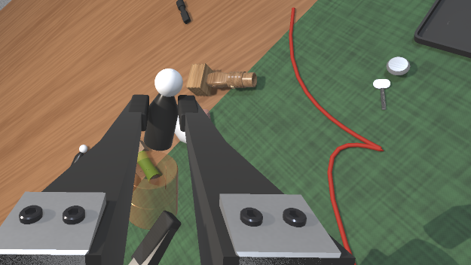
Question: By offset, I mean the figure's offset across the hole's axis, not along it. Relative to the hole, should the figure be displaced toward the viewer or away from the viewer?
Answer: Toward the viewer

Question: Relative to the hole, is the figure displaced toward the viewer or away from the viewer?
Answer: Away from the viewer

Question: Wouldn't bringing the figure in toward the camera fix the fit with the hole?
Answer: Yes

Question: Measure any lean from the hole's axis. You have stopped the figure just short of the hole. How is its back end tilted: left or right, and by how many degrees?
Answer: Right, 10°

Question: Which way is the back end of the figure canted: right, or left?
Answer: It's canted right.

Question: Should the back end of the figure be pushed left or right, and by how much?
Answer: Left, 10°

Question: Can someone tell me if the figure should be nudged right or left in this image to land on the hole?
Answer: It should be nudged left.

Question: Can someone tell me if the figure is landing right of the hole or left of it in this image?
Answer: It's landing right of it.
